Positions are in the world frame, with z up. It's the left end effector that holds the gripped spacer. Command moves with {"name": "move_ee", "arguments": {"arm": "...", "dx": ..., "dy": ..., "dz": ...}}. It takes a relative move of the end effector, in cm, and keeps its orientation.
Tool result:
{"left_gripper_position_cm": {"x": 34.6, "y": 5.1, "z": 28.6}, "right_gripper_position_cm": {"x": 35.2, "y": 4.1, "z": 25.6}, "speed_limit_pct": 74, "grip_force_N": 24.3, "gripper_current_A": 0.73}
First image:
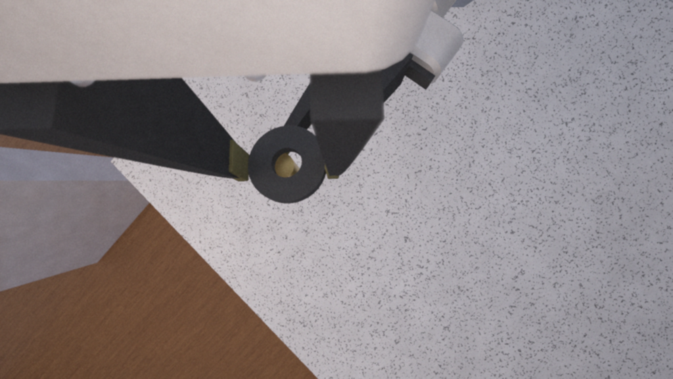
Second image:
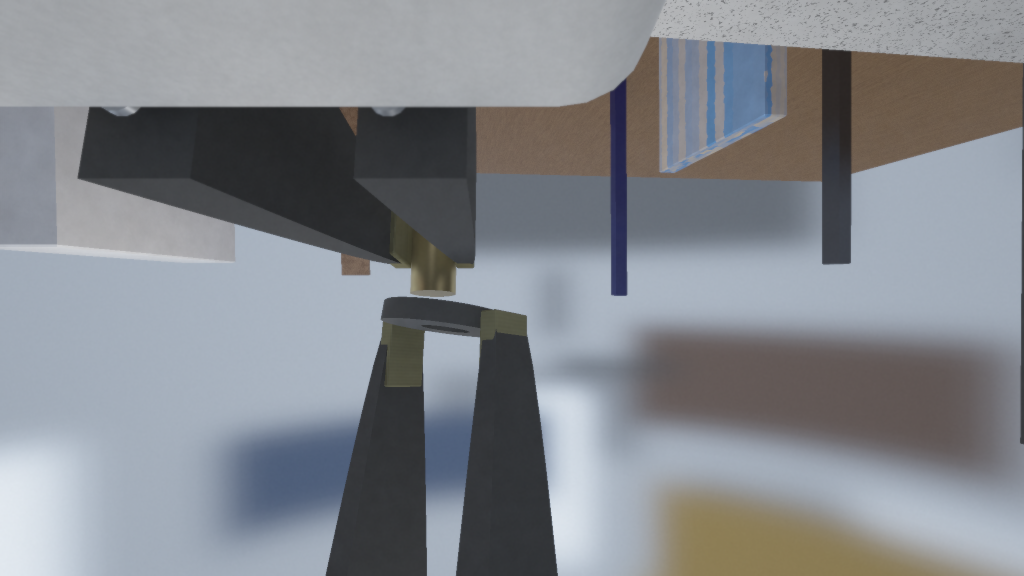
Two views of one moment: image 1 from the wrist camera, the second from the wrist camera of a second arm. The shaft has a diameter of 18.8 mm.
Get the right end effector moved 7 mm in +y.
{"name": "move_ee", "arguments": {"arm": "right", "dx": 0.0, "dy": 0.7, "dz": 0.0}}
